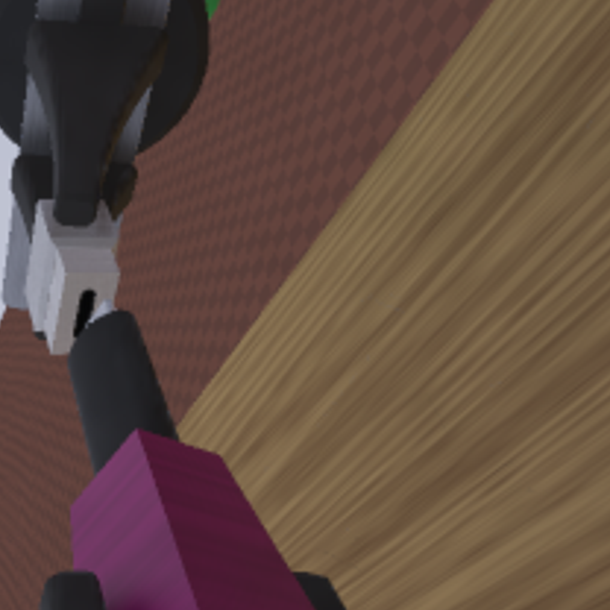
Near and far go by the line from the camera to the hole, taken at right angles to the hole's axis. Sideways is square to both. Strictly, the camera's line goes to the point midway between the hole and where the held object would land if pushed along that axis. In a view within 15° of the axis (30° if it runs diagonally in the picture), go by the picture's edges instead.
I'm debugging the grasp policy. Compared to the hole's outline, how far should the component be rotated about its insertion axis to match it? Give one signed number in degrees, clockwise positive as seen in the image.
-22°
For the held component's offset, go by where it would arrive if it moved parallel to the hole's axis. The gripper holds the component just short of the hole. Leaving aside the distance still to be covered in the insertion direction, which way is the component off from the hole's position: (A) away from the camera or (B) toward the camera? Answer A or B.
B
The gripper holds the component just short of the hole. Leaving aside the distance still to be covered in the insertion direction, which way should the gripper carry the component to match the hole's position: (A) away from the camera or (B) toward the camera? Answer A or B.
A
